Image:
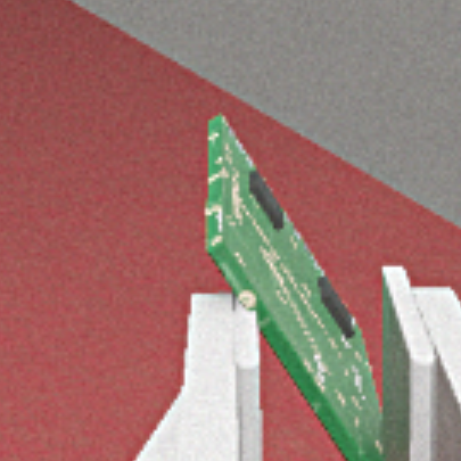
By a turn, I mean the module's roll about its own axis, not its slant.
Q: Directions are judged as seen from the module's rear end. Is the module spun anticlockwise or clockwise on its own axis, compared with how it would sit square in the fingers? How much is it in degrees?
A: anticlockwise, 31°

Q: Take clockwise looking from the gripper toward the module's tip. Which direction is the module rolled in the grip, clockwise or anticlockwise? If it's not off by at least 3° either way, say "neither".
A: anticlockwise
